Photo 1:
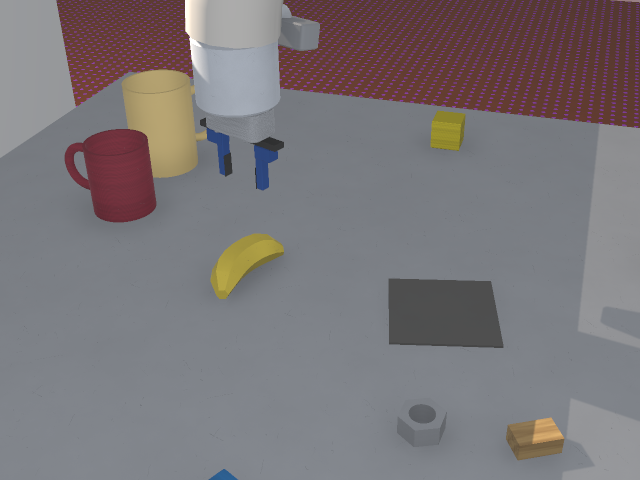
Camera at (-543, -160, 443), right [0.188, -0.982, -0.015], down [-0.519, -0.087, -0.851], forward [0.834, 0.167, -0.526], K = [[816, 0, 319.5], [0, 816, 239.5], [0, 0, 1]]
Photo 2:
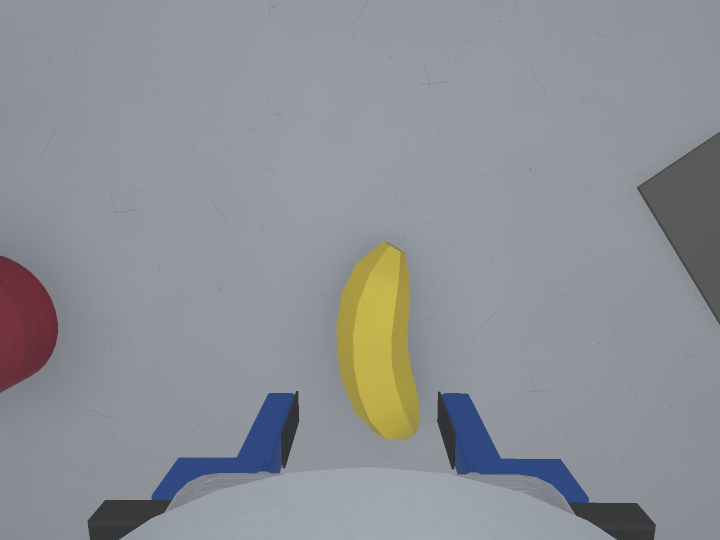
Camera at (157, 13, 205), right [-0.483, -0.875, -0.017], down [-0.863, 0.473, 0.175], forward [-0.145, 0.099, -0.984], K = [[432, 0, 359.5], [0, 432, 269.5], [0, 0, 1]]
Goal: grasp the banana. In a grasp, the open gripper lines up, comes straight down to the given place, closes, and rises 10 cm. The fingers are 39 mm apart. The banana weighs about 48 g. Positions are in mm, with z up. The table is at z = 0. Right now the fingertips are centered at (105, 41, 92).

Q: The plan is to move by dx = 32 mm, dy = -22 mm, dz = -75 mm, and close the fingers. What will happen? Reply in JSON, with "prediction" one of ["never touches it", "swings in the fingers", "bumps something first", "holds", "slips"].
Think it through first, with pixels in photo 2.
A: Open fingertips: (332, 241) and (422, 241)
Their height above the table: 17 mm
Way in: clear.
Between the pads: nothing. They close 4 mm to the side of it.
Answer: {"prediction": "never touches it"}

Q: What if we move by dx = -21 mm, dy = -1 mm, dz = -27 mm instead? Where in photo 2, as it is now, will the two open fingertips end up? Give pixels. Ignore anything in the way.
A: (343, 417) and (455, 418)

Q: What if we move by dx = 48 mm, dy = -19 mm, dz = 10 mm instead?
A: (260, 226) and (424, 226)

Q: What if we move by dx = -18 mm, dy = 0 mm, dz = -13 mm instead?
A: (333, 433) and (457, 433)

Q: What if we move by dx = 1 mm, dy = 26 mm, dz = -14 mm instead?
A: (234, 420) and (356, 420)

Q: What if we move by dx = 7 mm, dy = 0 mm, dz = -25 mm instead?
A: (300, 352) and (415, 352)

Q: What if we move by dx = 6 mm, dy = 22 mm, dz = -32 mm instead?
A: (250, 375) and (359, 375)

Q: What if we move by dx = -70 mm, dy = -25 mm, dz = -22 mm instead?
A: (472, 507) and (584, 508)

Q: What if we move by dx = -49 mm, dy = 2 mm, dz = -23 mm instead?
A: (375, 491) and (486, 492)
